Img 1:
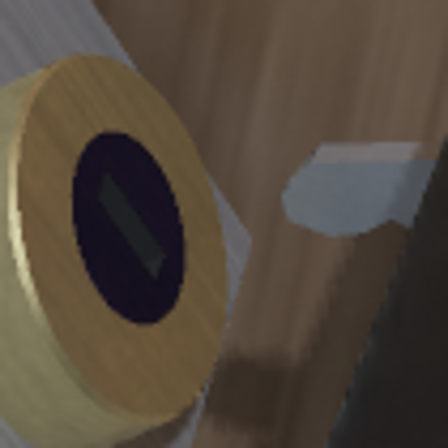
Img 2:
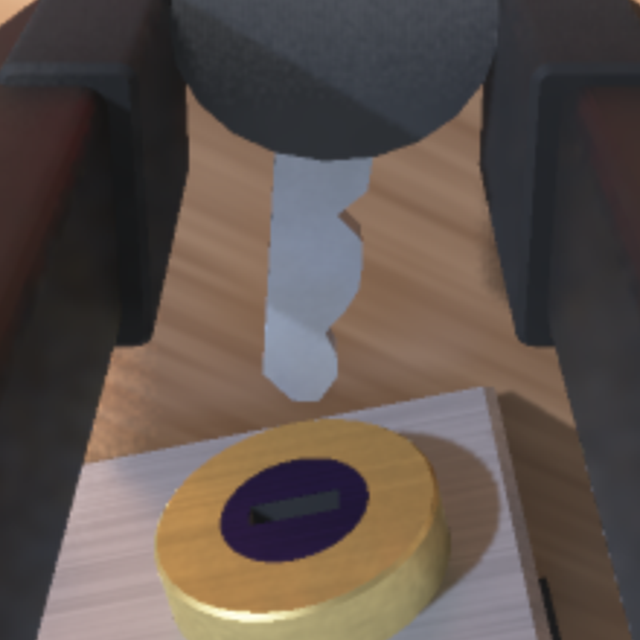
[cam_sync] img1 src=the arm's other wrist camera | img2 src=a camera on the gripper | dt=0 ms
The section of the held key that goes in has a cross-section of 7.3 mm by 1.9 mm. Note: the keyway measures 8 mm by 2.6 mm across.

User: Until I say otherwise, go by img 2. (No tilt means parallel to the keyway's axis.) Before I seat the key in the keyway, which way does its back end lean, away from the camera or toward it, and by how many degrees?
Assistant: Toward the camera, by 15 degrees.

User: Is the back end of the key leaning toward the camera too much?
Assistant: Yes

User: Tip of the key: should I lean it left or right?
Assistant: Right.

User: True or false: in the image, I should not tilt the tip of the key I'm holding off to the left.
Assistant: True

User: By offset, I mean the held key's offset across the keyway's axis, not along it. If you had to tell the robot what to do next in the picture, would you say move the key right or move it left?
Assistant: I'd say move it left.
